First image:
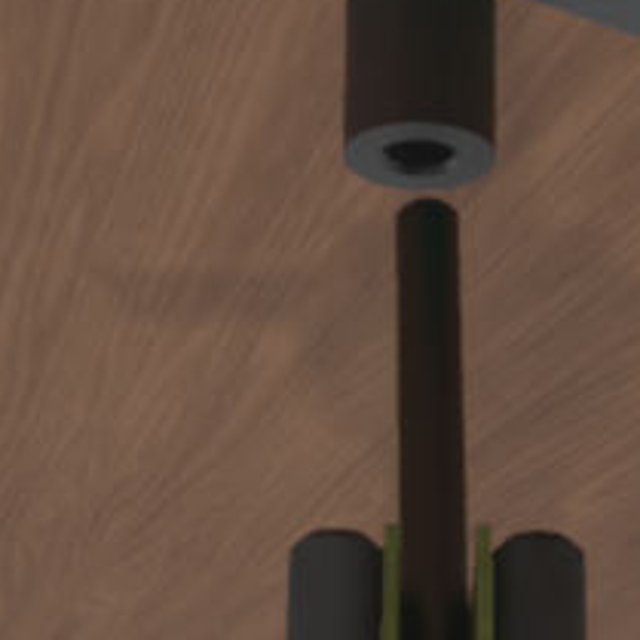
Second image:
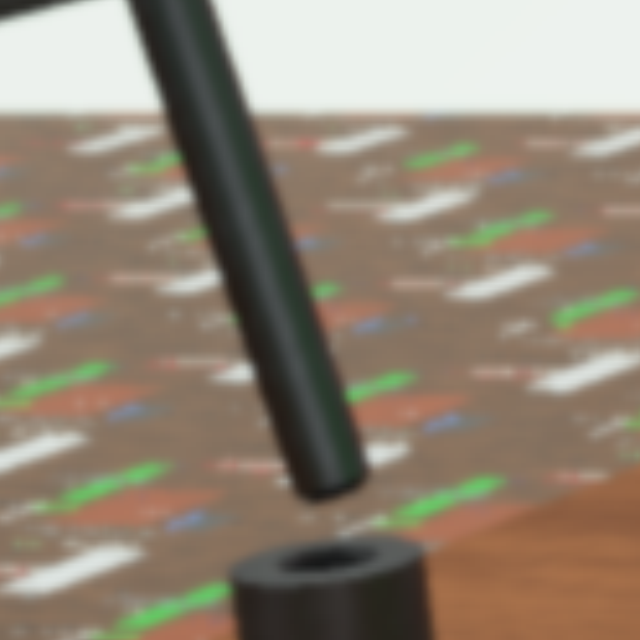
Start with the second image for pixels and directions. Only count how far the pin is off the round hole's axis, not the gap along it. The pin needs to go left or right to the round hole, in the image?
Left
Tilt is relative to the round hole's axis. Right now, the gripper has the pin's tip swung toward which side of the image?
Right
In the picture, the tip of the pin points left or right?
right
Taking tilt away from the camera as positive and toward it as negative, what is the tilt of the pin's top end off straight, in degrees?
+6°
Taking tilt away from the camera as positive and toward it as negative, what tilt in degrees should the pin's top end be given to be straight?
-6°
